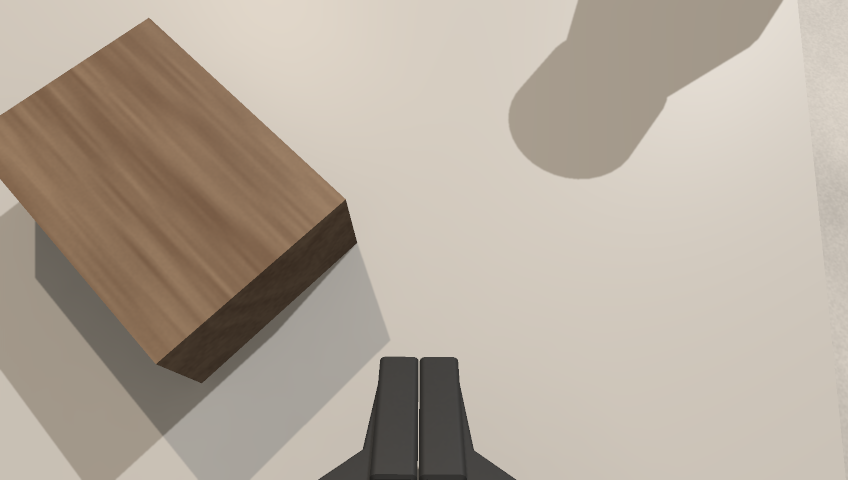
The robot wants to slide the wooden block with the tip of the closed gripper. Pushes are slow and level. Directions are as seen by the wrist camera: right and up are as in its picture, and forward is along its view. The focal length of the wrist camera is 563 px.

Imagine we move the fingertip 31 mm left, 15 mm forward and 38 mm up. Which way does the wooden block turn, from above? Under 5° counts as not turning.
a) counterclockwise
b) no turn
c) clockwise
a
